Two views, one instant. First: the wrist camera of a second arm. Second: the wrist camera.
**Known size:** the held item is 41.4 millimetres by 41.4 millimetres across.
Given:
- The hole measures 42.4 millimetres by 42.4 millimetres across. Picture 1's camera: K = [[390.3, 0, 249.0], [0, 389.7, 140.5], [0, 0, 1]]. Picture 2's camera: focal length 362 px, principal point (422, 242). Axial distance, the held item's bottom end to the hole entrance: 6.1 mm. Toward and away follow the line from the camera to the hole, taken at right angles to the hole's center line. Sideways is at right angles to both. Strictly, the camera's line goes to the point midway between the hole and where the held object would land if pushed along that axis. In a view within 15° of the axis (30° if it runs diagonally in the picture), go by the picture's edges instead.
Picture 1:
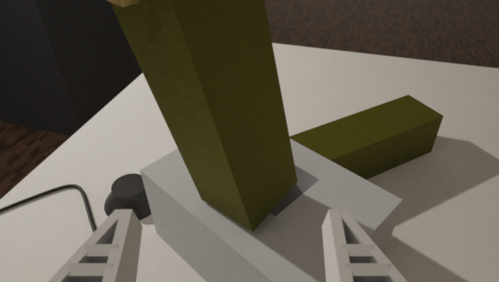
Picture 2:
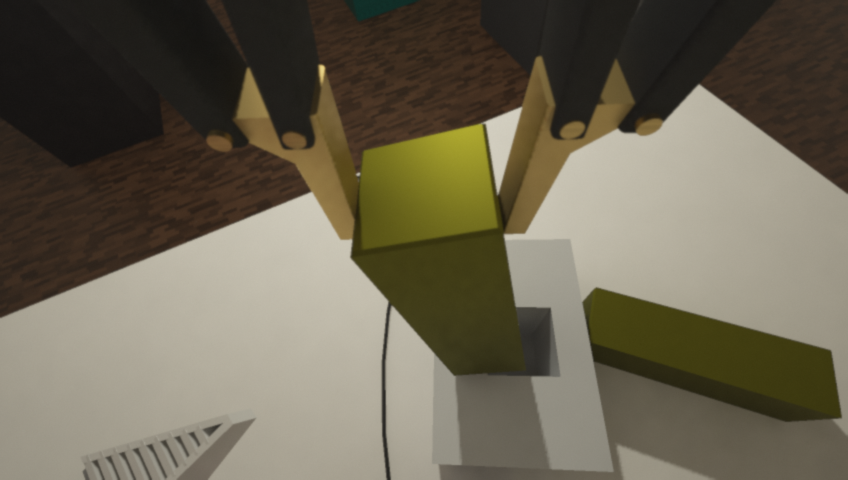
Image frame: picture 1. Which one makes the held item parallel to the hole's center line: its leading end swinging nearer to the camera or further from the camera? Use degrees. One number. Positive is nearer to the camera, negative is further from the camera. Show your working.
Leading end at (249, 192)
50 mm back along its center line: (230, 131)
If it were straight, that would be at (247, 124)
The difference has a component of 5.4 px nearer to the camera
At about 1.14 px/mm, that's 5.4 / 1.14 = 4.7 mm
Its upper end leans asin(4.7 / 50) = 5° that way, so its leading end points further from the camera
Answer: 5
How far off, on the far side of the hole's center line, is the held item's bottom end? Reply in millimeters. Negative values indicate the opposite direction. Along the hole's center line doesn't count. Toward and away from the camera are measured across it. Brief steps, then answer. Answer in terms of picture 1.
Picture 1: leading end at (249, 192), hole at (272, 180)
Picture 2: leading end at (485, 338), hole at (520, 340)
Let g be the gap along the axis, d the offset away from picture 1's camera, and s the offset to the right in picture 1
s ≈ -14.3 mm
In picture 1 it looks -7.2 mm out along the axis: 0.72 g + 0.69 d + 0.03 s = -7.2
In picture 2 it looks -10.6 mm out along the axis: 0.29 g + 0.94 d - 0.2 s = -10.6
Solving: g = 6.1 mm, d = -16.2 mm
Answer: -16.2
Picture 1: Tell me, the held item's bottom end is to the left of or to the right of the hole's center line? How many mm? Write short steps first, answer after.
Leading end at (249, 192), hole at (272, 180)
Gap along the axis ≈ 6.1 mm
Pushed straight in, it lands at (249, 199)
Its miss has a component of 23.0 px to the left
Scale that way ≈ 1.6 px/mm
Offset = 23.0 / 1.6 = 14.4 mm
Answer: Left, 14.4 mm
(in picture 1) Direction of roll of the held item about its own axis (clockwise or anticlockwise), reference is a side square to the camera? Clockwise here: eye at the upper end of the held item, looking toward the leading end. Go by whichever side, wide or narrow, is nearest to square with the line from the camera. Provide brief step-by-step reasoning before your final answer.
Across its leading end, its midline runs from (227, 214) to (269, 171)
Square to the camera, that would run from (218, 202) to (280, 182)
So it's rolled about 35° anticlockwise
Answer: Anticlockwise
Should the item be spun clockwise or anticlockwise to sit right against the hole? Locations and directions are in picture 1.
clockwise
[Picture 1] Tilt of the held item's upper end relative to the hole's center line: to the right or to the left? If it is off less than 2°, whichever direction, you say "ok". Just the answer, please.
Left
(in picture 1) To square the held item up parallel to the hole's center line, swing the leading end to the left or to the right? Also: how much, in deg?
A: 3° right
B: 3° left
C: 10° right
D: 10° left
D
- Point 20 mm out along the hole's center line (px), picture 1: (273, 156)
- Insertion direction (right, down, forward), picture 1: [0.02, 0.79, 0.62]
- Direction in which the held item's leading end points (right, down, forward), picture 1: [0.20, 0.71, 0.67]
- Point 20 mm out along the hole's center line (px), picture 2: (525, 331)
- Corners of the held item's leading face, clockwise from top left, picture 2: (452, 312), (513, 304), (523, 368), (456, 374)
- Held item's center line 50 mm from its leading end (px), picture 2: (472, 307)
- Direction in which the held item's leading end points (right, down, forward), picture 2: [0.27, 0.52, 0.81]
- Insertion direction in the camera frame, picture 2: [0.09, 0.48, 0.87]
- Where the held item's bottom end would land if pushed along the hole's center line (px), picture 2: (485, 341)
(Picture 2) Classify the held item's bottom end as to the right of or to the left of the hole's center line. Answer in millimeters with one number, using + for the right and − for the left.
-19.0
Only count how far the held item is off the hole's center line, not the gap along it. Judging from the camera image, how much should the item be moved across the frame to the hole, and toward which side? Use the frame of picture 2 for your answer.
19.0 mm toward the right
